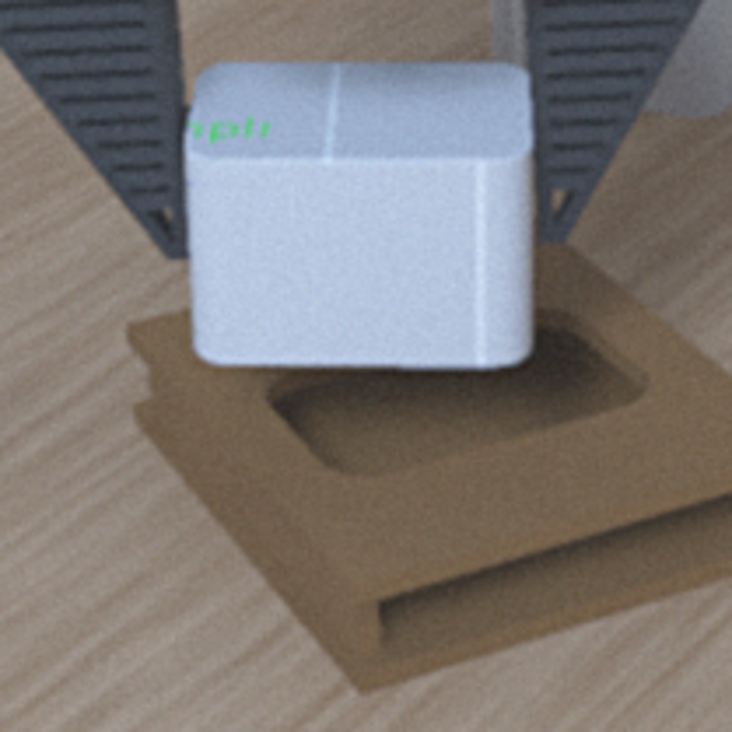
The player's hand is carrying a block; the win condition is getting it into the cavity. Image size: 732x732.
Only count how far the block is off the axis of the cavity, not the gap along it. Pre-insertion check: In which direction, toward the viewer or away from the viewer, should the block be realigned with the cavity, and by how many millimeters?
Away from the viewer, 10.8 mm

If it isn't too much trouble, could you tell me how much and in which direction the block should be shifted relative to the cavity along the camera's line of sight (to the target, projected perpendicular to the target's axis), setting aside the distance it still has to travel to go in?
10.8 mm away from the camera

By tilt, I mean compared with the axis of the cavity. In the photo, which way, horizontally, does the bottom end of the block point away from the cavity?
Left

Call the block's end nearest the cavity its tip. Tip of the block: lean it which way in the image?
Right

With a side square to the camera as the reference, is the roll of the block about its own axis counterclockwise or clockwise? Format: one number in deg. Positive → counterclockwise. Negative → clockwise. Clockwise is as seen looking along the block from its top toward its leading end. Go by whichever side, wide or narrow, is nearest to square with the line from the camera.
-3

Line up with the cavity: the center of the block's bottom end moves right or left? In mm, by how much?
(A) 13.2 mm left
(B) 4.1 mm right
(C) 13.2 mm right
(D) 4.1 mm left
C

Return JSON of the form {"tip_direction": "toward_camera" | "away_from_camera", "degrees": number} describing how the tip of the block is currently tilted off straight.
{"tip_direction": "away_from_camera", "degrees": 4}

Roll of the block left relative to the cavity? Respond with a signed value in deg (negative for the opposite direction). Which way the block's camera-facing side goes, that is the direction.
27

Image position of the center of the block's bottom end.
[364, 310]

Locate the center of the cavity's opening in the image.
[456, 388]

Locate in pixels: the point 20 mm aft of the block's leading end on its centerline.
[362, 193]

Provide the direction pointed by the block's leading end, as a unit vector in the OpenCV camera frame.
[0.02, 0.90, 0.43]

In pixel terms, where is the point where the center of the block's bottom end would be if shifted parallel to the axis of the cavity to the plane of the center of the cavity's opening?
[372, 428]

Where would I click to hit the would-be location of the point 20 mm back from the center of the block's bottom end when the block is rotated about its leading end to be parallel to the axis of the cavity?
[357, 189]

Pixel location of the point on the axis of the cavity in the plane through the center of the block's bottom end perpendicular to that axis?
[450, 272]
